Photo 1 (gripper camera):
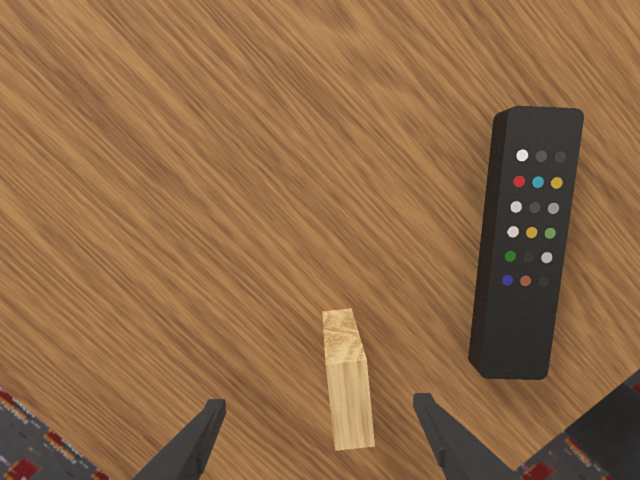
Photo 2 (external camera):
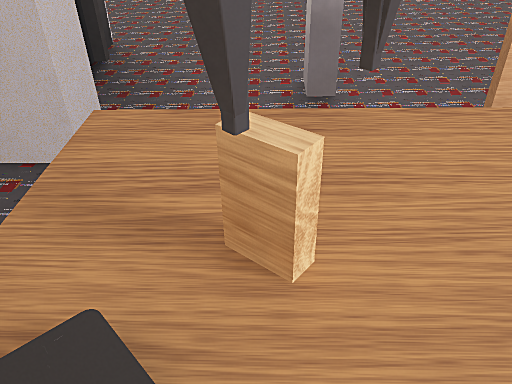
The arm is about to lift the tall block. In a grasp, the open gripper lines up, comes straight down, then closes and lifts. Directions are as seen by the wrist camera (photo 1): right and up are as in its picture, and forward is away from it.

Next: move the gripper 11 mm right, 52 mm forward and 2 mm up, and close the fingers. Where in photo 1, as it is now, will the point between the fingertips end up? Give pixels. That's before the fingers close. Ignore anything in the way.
(338, 361)

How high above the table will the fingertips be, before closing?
42 mm

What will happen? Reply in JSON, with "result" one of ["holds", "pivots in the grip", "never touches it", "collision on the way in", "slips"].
{"result": "holds"}
